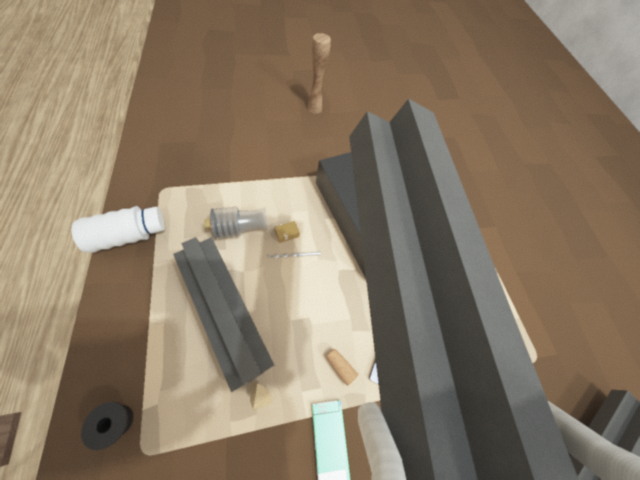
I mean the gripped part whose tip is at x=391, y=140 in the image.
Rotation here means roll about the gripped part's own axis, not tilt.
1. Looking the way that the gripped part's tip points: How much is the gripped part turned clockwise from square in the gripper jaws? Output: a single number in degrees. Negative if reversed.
25
